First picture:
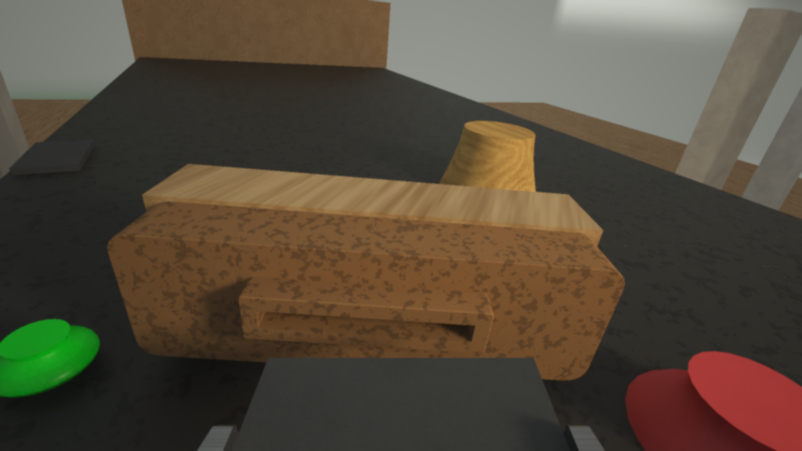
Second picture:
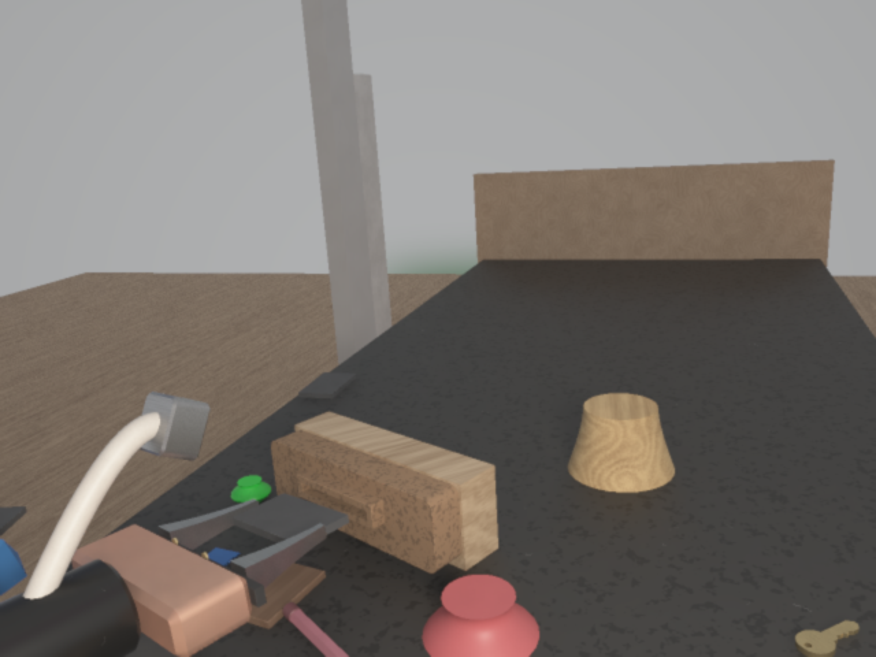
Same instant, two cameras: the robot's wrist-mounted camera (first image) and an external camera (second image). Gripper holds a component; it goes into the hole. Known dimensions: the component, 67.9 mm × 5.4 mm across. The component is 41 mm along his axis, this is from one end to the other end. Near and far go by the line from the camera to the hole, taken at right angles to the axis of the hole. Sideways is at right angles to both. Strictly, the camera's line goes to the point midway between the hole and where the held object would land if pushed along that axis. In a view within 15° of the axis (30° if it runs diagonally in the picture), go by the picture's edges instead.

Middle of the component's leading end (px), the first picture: (400, 364)
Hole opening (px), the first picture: (366, 326)
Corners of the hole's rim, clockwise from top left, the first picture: (255, 311), (475, 325), (471, 341), (257, 328)
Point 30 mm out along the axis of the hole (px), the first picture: (357, 410)
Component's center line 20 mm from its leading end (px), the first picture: (400, 438)
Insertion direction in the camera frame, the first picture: [0.00, -0.47, 0.88]
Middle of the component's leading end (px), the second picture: (315, 507)
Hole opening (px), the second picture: (332, 501)
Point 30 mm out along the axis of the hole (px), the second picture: (297, 518)
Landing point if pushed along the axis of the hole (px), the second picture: (341, 493)
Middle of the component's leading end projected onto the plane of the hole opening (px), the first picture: (400, 307)

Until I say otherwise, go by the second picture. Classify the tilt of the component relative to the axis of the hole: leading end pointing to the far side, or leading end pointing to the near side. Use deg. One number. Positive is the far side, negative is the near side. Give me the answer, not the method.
0

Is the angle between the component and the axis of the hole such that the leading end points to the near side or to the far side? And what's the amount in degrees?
0°

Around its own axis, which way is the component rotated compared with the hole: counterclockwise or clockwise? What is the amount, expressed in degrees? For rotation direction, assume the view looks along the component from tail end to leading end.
Counterclockwise, 5°

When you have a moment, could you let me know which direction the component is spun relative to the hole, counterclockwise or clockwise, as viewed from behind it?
Counterclockwise

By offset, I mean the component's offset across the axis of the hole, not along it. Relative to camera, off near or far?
Near

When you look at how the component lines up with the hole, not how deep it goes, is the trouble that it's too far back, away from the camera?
No

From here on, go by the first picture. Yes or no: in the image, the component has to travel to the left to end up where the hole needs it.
Yes

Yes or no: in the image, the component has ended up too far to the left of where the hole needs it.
No
